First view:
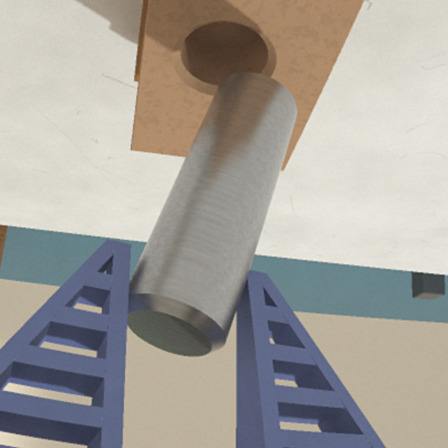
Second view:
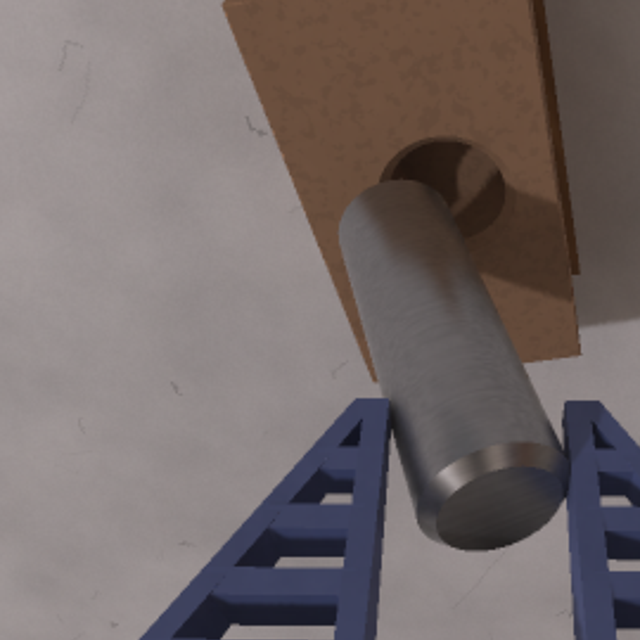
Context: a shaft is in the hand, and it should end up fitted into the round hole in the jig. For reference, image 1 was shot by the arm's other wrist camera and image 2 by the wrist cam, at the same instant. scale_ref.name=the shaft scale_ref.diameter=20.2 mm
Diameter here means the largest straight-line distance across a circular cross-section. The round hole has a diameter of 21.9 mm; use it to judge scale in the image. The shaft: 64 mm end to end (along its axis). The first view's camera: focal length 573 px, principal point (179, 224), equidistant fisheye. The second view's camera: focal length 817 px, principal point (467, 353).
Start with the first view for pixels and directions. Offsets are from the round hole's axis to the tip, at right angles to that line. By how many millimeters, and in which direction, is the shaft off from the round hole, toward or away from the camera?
4.6 mm away from the camera

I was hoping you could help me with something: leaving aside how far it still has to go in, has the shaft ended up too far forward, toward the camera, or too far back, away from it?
back

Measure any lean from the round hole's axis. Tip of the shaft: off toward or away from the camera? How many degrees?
Away, 6°

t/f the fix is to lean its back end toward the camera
false

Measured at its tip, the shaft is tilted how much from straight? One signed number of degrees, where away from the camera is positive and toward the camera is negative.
+6°

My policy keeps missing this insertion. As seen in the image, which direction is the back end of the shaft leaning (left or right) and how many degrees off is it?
Left, 15 degrees

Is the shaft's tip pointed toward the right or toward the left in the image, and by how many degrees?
Toward the right, 15°

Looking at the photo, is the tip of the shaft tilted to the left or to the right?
To the right.

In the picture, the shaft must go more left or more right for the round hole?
More left

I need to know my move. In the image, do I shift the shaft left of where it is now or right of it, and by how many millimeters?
Left of it, 8.0 mm
